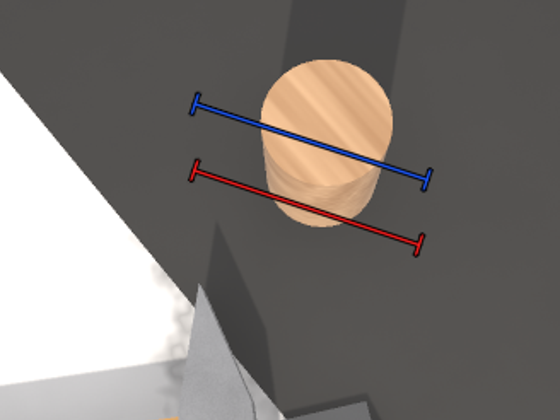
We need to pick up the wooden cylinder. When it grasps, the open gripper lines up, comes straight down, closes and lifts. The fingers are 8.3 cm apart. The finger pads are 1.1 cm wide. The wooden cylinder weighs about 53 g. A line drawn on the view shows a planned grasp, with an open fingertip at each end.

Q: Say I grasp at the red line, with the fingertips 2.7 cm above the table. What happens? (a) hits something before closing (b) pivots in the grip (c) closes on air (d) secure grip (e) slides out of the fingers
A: e
